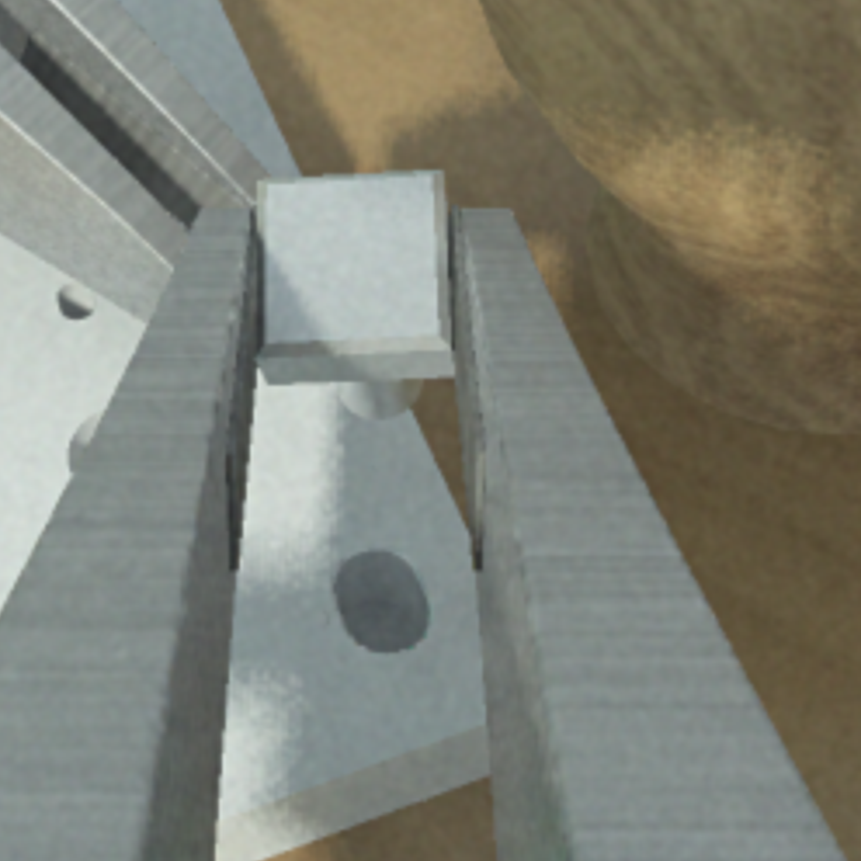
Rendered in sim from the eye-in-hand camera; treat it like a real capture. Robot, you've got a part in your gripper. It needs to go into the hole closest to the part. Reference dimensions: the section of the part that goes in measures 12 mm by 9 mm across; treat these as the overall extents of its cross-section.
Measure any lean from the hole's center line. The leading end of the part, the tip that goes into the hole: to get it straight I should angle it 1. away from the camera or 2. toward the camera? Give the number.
2
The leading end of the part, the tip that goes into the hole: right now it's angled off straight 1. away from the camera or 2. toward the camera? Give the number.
1
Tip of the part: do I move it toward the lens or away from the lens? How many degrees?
Toward the lens, 18°
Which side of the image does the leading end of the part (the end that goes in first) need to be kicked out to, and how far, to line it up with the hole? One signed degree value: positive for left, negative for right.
5°
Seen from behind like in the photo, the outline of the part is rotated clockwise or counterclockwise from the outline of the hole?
clockwise
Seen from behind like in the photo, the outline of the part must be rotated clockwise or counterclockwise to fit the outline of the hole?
counterclockwise
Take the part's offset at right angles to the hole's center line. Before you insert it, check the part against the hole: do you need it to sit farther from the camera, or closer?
Closer
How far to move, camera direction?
11 mm toward the camera.
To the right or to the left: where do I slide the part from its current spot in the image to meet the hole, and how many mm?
To the right, 1 mm
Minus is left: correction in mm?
1 mm
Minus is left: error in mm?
-1 mm
